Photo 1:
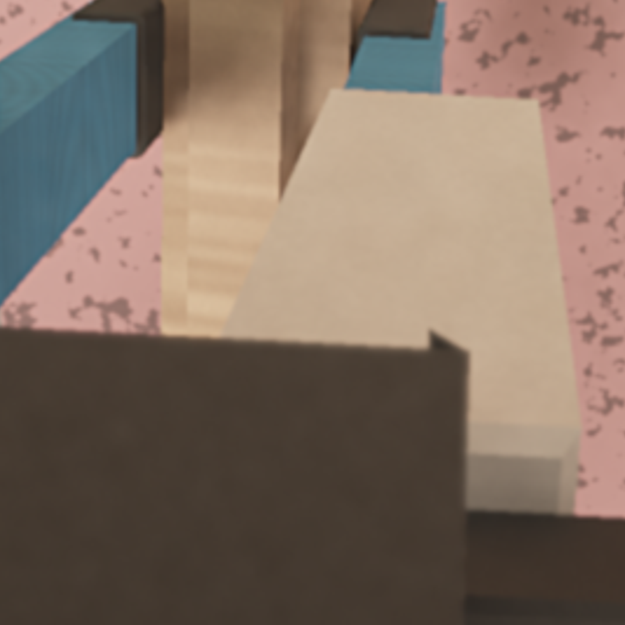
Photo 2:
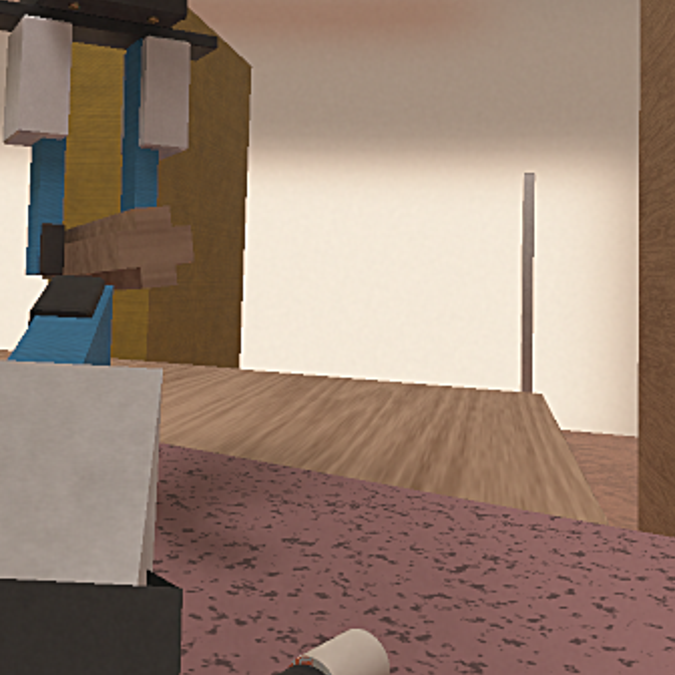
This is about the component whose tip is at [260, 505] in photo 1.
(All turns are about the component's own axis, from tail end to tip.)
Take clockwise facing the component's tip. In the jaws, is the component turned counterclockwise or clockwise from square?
counterclockwise
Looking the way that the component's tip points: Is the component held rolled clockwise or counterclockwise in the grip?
clockwise
